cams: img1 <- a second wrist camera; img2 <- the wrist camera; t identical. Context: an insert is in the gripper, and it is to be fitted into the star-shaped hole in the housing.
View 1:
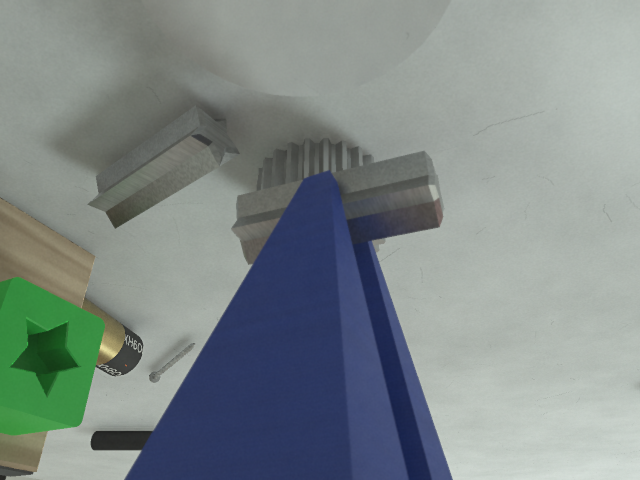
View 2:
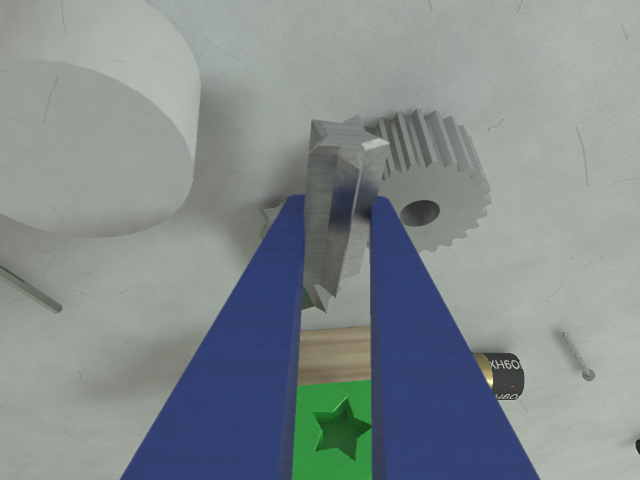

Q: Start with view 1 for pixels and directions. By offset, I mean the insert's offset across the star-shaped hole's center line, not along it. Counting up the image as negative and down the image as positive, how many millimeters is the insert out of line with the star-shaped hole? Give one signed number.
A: -17.4 mm
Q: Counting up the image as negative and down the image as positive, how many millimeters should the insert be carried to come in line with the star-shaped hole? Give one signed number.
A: +17.4 mm
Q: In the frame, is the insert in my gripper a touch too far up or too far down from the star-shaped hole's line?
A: up
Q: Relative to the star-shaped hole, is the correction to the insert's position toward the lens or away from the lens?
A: Toward the lens
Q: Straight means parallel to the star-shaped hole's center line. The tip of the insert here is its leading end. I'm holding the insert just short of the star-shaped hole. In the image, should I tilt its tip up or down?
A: Down
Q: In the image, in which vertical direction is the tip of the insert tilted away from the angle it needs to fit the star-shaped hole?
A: Up
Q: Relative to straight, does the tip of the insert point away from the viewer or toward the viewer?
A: toward
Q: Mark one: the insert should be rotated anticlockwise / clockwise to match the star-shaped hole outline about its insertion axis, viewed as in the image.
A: anticlockwise
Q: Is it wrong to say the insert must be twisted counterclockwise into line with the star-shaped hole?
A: No
